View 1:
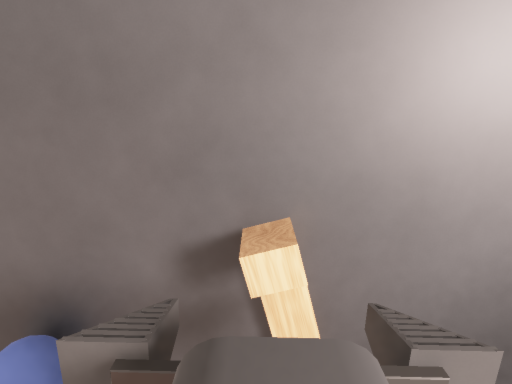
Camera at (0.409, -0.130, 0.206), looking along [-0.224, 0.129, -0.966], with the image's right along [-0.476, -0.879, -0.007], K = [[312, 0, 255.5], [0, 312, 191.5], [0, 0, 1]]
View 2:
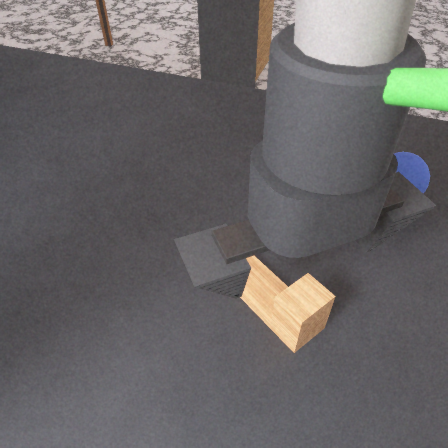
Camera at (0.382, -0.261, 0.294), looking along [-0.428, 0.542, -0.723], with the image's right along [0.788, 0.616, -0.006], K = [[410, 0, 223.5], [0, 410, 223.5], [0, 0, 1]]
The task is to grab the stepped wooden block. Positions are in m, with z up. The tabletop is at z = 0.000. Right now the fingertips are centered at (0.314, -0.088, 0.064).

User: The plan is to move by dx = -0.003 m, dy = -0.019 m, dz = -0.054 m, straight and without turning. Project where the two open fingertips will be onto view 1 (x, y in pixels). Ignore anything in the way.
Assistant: (224, 253) and (367, 256)

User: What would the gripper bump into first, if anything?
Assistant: Nothing
